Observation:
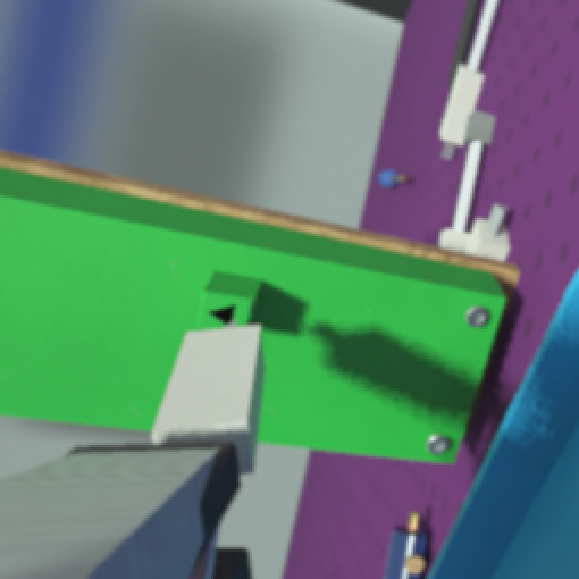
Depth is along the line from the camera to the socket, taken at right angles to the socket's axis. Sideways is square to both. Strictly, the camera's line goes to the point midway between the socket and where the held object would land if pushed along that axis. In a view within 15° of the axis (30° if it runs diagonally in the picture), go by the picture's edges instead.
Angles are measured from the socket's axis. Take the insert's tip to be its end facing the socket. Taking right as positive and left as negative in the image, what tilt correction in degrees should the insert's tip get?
4°
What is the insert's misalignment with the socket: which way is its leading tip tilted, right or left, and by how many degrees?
Left, 4 degrees
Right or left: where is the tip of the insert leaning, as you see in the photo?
left
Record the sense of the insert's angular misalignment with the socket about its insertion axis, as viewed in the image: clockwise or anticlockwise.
anticlockwise
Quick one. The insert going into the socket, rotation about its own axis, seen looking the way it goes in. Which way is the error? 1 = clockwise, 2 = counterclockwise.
2
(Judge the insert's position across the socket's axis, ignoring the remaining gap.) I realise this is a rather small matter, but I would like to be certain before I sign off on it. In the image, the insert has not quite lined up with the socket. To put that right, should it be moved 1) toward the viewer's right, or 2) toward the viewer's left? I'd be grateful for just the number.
2
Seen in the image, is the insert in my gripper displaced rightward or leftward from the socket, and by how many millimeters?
Rightward, 2.1 mm
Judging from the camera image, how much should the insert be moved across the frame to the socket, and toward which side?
2.1 mm toward the left
